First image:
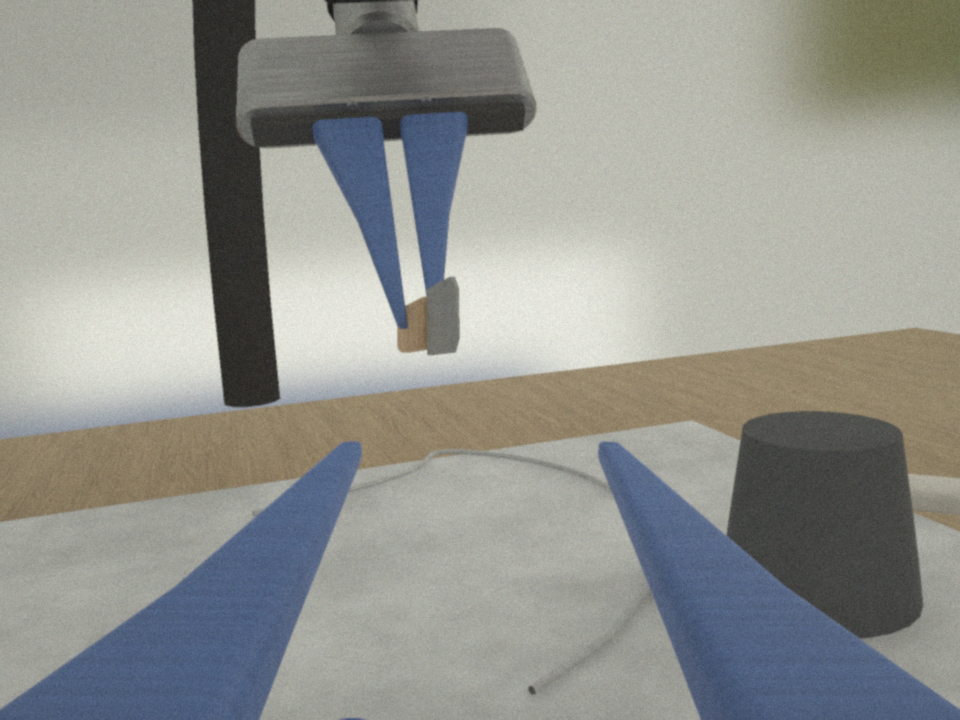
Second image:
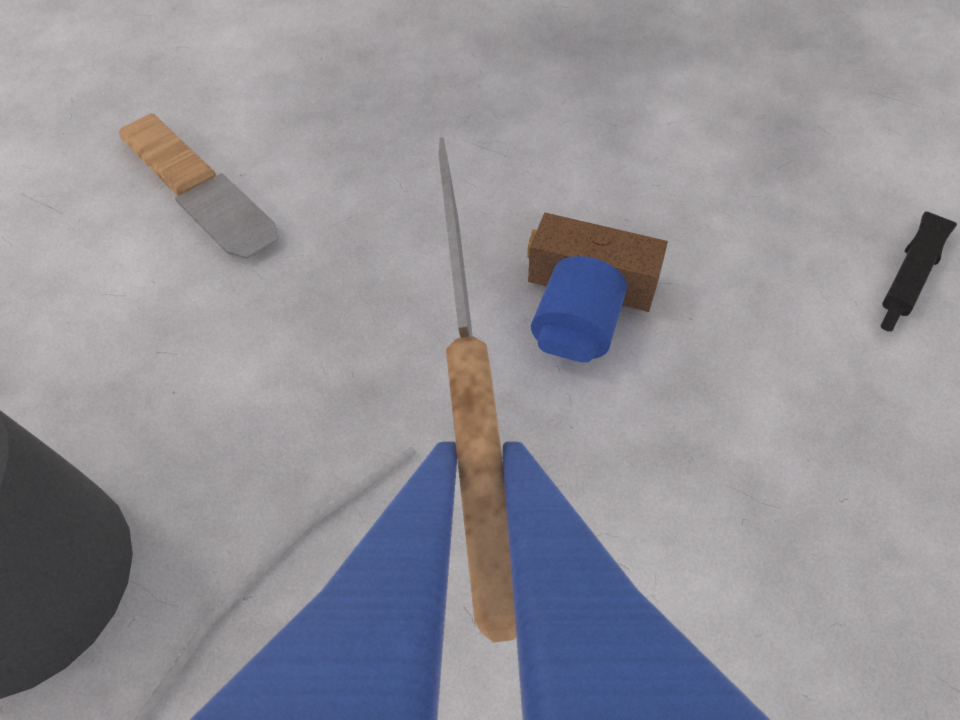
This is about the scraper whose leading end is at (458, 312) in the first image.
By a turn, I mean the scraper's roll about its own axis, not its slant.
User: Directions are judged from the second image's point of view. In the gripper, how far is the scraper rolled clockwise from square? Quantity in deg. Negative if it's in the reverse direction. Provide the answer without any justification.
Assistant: -5
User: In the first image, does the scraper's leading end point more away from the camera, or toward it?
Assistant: toward
